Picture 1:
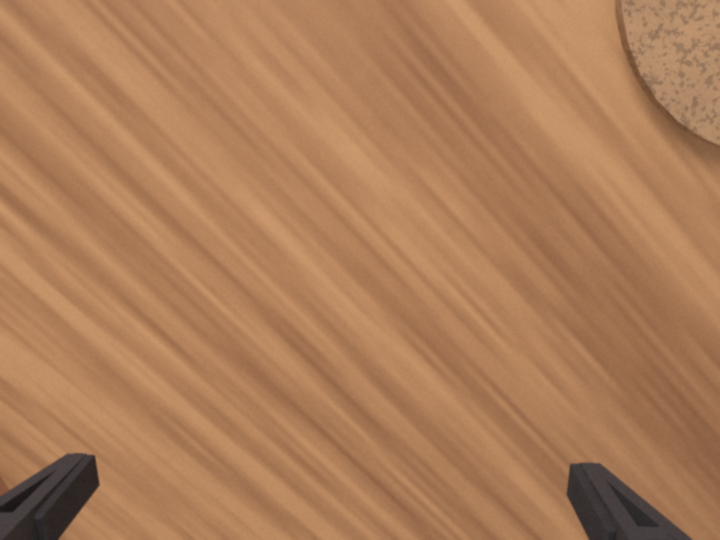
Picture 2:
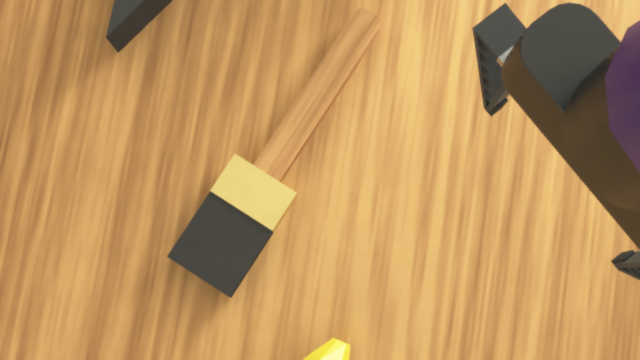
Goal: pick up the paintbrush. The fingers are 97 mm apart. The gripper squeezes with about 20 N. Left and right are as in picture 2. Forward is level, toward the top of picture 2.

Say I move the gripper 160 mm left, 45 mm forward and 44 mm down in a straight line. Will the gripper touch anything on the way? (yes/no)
no
